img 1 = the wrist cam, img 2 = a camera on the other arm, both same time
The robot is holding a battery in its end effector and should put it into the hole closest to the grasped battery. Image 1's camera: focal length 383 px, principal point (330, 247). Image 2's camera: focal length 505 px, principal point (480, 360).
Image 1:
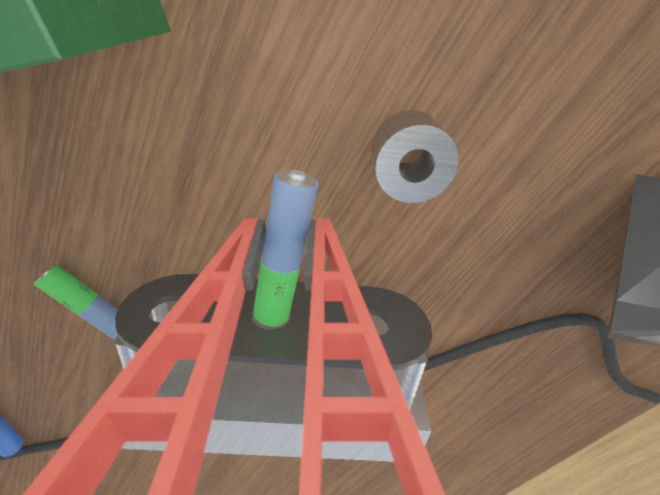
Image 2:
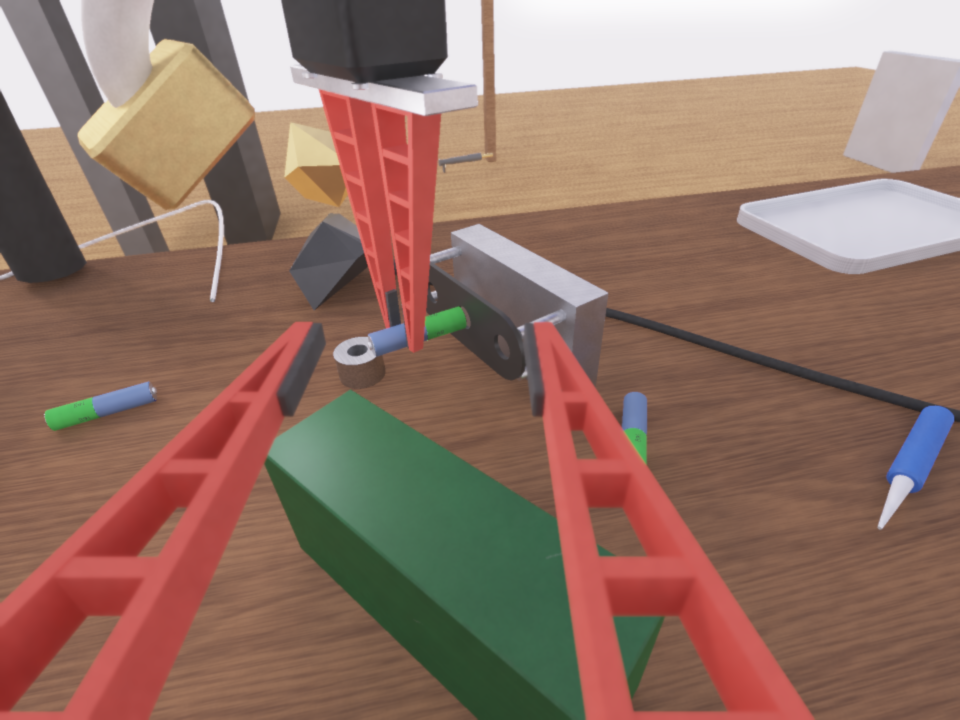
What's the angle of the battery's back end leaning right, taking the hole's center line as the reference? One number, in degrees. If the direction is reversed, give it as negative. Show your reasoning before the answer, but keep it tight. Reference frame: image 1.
Tip at (271, 314)
30 mm back along its center line: (287, 228)
If it were straight, that would be at (271, 227)
The difference has a component of 15.4 px right
At about 3.98 px/mm, that's 15.4 / 3.98 = 3.9 mm
Its back end leans asin(3.9 / 30) = 7° that way, so its tip points left
Final answer: 7
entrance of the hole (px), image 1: (271, 315)
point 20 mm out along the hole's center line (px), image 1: (271, 260)
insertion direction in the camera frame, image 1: [-0.09, 0.83, 0.55]
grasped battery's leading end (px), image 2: (462, 317)
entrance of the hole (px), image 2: (463, 317)
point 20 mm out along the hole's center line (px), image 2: (426, 332)
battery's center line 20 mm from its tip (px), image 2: (422, 329)
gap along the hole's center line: 0.8 mm
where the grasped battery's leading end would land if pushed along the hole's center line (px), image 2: (463, 316)
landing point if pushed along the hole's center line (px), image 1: (271, 316)

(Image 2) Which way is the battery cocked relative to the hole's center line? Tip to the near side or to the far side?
near side

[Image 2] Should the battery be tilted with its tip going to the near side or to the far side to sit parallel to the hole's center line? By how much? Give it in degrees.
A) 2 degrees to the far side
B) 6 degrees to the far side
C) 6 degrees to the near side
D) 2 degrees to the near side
B
